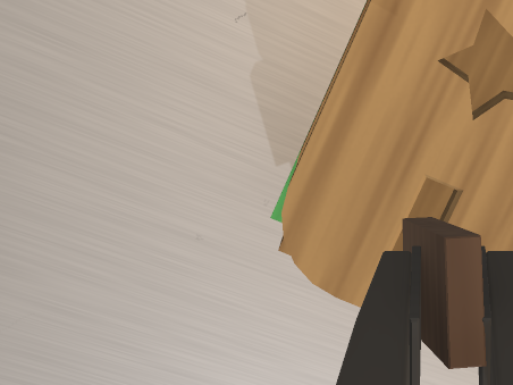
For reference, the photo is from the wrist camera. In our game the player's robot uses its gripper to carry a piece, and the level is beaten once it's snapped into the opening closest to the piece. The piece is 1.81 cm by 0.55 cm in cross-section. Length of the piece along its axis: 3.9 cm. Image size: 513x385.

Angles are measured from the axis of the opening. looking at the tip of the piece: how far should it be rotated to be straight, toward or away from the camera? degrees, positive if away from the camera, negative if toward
-21°
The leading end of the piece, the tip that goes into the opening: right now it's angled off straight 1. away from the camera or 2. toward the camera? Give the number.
1
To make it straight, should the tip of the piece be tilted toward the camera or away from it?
The tip should be tilted 21° toward the camera.
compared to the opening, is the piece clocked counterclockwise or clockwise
counterclockwise
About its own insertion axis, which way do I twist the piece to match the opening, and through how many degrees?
Clockwise, through 24 degrees.
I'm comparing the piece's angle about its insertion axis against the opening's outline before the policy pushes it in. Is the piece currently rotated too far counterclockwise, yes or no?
Yes.
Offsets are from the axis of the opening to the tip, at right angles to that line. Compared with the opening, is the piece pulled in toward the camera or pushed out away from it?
Pushed out
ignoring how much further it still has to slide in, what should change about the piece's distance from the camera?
make it closer
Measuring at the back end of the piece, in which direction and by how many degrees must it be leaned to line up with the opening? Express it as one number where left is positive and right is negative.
+10°
